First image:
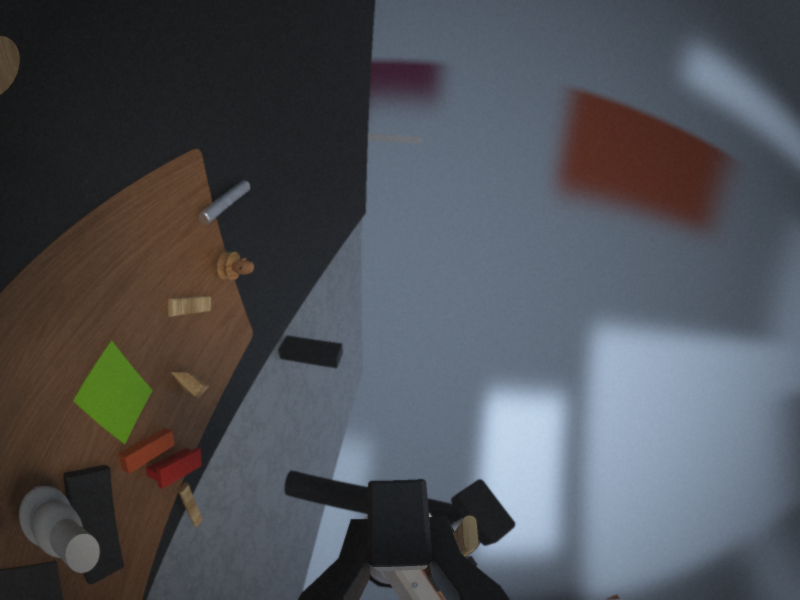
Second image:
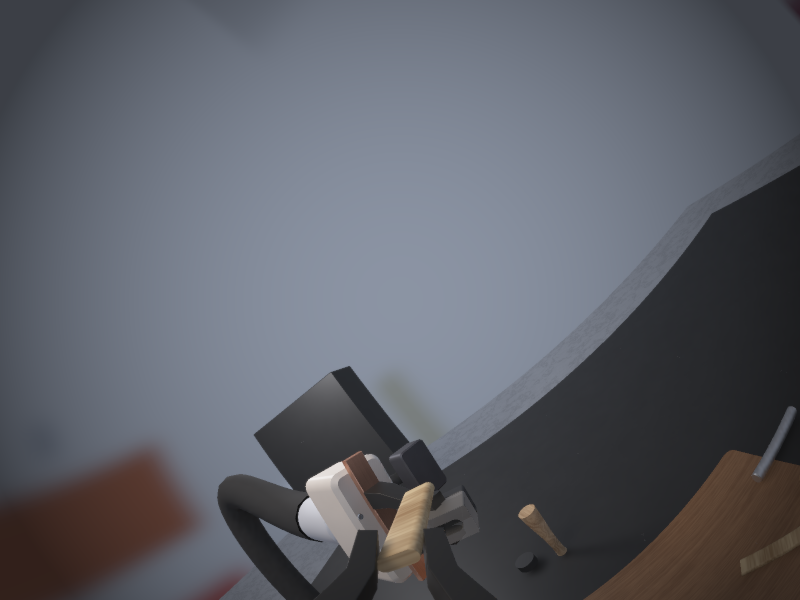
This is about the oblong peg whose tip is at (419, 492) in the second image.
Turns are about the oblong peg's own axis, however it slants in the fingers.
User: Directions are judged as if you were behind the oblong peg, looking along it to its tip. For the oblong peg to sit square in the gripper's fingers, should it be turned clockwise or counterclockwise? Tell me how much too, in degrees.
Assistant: 30.0° clockwise
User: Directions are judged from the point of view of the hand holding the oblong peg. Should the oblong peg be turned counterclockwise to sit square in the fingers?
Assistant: no
